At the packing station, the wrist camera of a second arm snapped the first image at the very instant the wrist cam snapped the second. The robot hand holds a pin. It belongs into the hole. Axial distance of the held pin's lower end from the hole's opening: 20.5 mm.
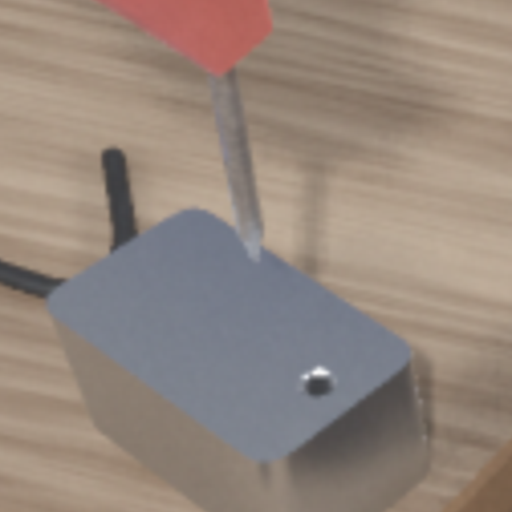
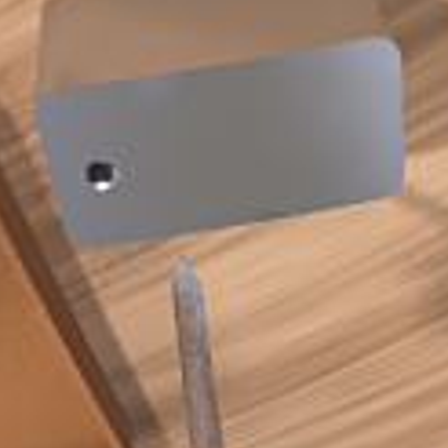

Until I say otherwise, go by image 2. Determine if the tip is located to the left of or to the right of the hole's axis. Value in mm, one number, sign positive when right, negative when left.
12.1

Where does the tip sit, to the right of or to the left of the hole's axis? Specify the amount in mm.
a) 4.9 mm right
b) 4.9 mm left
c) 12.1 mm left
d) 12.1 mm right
d

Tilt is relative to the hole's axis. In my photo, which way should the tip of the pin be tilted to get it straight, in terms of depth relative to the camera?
Away from the camera

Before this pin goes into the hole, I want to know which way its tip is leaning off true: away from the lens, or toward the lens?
Toward the lens
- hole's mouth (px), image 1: (317, 383)
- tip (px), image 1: (256, 259)
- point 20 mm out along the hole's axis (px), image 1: (298, 300)
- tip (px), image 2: (182, 255)
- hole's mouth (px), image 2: (100, 174)
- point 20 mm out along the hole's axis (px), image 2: (103, 256)
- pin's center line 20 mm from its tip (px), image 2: (195, 356)
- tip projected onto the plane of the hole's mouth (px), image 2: (172, 172)
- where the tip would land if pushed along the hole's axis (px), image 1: (277, 344)

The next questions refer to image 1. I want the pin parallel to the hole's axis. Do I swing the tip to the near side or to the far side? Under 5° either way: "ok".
ok
